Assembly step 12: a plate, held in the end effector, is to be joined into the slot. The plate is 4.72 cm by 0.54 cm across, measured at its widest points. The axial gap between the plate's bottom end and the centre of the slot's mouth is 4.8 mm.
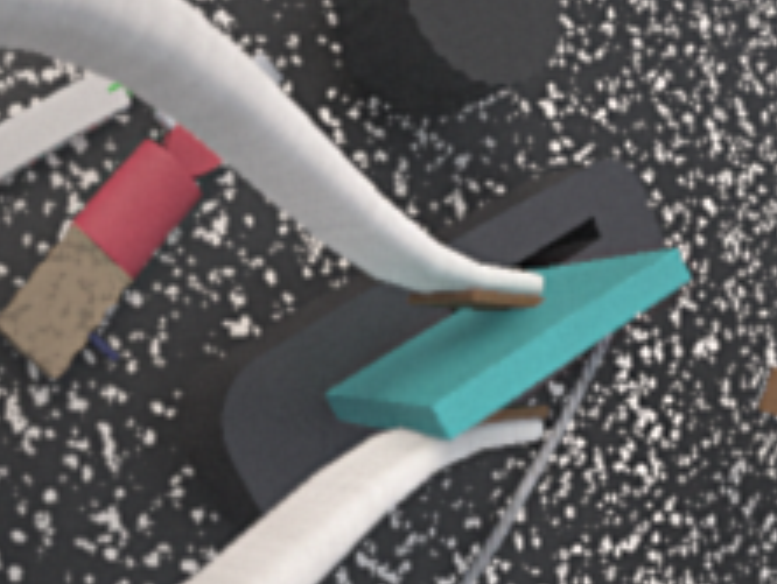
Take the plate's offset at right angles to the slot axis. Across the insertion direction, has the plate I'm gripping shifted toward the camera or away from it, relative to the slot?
It has shifted toward the camera.

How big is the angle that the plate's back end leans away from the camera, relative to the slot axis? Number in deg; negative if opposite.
-12

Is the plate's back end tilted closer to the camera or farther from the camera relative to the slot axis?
closer

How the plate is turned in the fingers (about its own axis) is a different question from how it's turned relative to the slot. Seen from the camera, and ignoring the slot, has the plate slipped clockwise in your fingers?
No

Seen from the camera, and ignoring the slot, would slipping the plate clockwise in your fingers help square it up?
Yes

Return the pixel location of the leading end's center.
(435, 341)

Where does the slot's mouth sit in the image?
(531, 268)

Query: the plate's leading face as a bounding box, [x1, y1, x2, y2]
[324, 272, 535, 420]

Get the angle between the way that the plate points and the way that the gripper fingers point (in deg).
62

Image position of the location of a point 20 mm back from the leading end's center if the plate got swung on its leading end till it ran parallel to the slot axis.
(503, 334)

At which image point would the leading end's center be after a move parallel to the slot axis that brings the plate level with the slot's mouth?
(420, 343)
